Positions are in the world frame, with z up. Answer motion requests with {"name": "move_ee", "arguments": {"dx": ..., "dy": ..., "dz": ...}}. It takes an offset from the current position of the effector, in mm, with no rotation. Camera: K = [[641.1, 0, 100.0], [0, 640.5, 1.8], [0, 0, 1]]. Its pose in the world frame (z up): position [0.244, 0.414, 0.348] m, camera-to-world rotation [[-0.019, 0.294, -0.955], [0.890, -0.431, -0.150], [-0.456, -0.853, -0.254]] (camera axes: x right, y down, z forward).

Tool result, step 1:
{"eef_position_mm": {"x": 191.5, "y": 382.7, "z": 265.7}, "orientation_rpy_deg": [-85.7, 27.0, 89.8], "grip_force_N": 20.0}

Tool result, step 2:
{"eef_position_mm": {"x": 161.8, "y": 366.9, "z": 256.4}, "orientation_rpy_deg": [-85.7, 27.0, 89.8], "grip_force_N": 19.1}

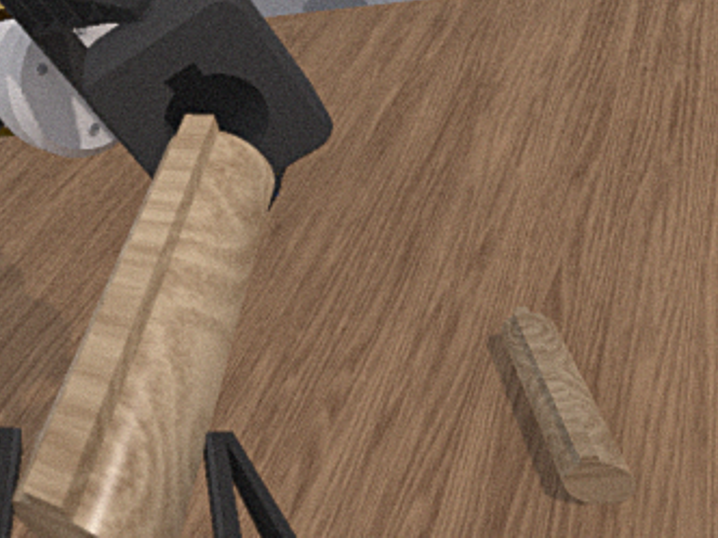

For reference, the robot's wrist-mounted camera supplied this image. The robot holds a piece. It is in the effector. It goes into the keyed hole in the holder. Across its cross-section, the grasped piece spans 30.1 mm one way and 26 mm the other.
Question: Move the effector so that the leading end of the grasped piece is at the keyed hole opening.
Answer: {"name": "move_ee", "arguments": {"dx": -30.7, "dy": 2.4, "dz": -4.9}}

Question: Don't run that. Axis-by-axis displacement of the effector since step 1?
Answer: {"x": -29.7, "y": -15.8, "z": -9.3}

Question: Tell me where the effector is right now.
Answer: {"x": 161.8, "y": 366.9, "z": 256.4}

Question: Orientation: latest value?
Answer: [-85.7, 27.0, 89.8]
